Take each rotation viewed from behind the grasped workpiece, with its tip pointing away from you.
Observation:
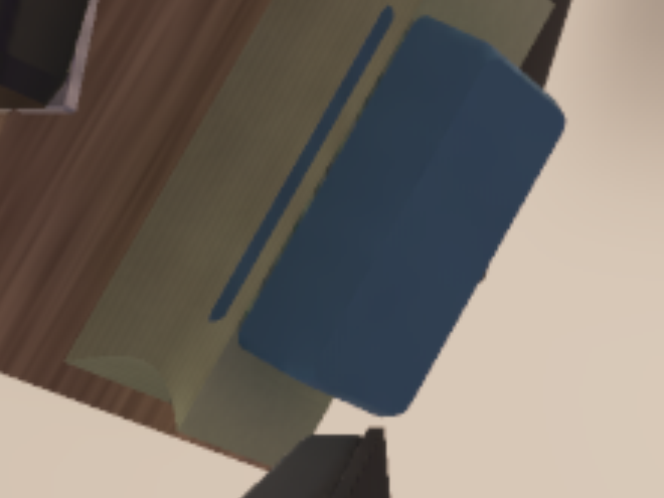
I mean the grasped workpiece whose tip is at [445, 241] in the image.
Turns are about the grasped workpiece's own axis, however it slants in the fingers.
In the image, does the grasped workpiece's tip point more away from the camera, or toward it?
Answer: toward
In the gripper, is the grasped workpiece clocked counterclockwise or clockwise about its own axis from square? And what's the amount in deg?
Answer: 4 degrees counterclockwise
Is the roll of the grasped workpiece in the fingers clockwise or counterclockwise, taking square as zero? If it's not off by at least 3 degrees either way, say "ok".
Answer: counterclockwise
